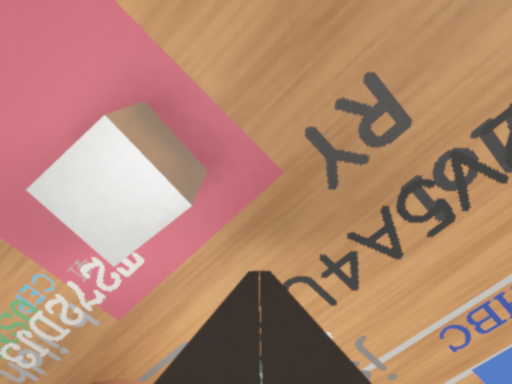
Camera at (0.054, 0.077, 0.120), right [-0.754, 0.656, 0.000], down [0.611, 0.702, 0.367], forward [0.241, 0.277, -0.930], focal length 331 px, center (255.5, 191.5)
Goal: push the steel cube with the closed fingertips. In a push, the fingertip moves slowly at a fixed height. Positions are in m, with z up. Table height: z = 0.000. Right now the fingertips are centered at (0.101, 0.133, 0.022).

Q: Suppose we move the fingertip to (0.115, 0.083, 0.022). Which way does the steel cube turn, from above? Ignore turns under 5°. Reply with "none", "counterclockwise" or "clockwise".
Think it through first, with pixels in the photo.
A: The push goes from (259, 283) to (122, 209).
In the photo, it goes mostly left.
The center of mass is at (130, 178). Projected to the push's height, it's at (123, 184).
The push's line passes below the center of mass.
Pushing left, below the center of mass, turns it clockwise.
Answer: clockwise
